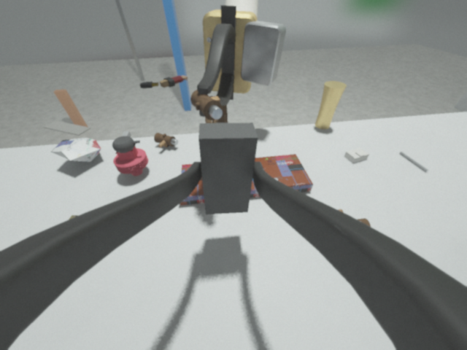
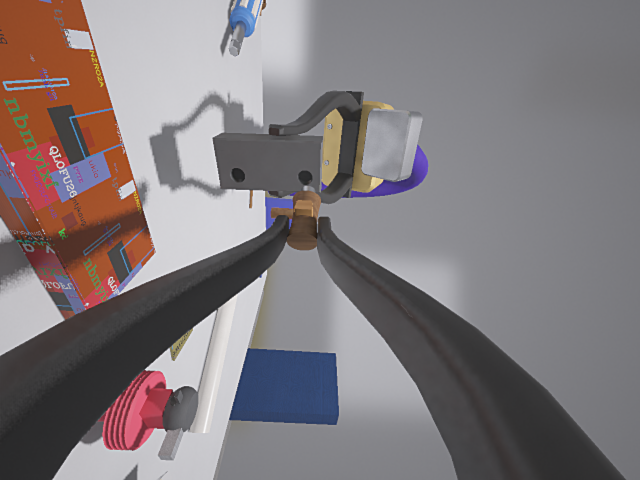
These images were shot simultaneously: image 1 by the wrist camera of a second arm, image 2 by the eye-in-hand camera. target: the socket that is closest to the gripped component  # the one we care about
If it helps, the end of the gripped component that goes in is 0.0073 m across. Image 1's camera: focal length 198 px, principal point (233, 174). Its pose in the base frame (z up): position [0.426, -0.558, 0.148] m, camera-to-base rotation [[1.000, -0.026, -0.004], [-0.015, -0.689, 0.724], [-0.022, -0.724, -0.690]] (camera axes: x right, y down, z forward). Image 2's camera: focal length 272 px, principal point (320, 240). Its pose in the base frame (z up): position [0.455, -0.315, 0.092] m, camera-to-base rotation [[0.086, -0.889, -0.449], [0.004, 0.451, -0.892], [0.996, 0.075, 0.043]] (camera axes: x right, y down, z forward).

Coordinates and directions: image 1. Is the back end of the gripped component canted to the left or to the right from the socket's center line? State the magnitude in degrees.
24.8° left

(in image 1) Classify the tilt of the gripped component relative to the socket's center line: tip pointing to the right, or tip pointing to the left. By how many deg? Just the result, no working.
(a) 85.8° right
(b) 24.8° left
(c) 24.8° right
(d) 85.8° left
c

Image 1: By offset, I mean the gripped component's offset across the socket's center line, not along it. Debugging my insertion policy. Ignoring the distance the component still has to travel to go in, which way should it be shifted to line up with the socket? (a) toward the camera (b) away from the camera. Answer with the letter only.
b

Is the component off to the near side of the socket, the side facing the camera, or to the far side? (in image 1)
near
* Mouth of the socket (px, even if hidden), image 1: (216, 137)
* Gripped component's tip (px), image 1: (217, 113)
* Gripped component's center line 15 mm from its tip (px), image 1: (207, 105)
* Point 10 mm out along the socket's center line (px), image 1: (216, 128)
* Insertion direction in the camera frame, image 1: [0.09, 0.67, -0.74]
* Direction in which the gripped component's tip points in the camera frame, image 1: [0.50, 0.58, -0.65]
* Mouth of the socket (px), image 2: (305, 177)
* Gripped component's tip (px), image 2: (308, 191)
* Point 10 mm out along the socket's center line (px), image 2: (303, 183)
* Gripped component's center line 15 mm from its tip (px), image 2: (305, 215)
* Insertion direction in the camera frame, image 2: [0.03, -0.52, 0.86]
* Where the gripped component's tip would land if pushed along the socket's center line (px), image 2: (310, 176)
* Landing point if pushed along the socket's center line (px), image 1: (218, 132)
